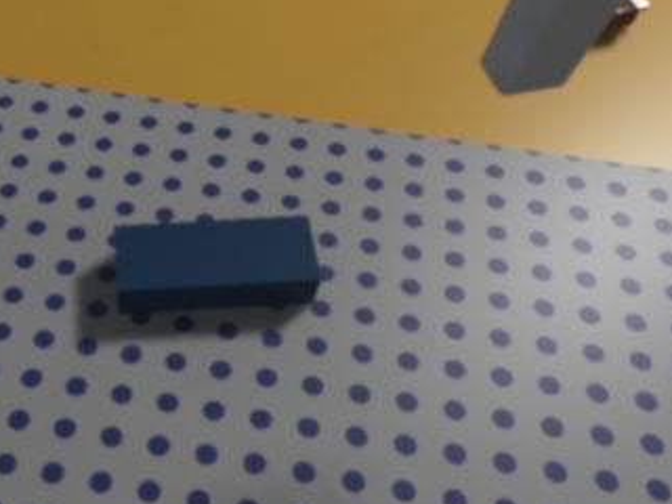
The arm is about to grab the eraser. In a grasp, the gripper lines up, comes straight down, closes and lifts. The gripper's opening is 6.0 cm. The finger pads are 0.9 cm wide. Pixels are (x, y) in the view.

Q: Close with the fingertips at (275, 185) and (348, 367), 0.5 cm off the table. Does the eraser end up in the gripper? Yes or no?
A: Yes
